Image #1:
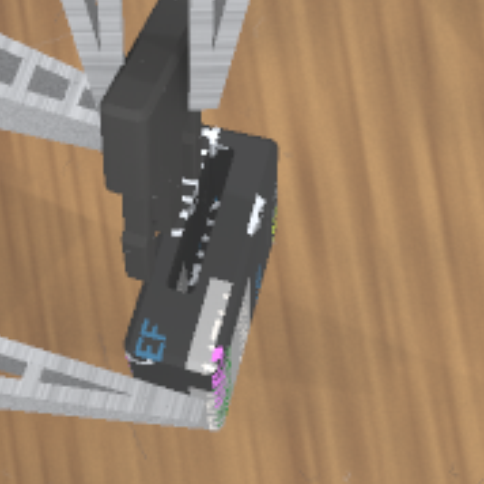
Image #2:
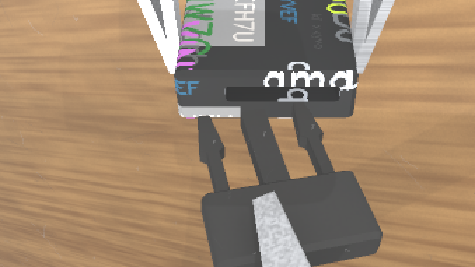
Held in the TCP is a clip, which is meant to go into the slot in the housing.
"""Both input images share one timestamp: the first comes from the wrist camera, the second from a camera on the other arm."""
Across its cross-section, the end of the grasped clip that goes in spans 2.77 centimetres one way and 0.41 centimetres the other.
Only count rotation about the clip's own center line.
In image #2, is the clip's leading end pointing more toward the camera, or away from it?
away

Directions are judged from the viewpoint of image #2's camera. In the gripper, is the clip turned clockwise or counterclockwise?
clockwise
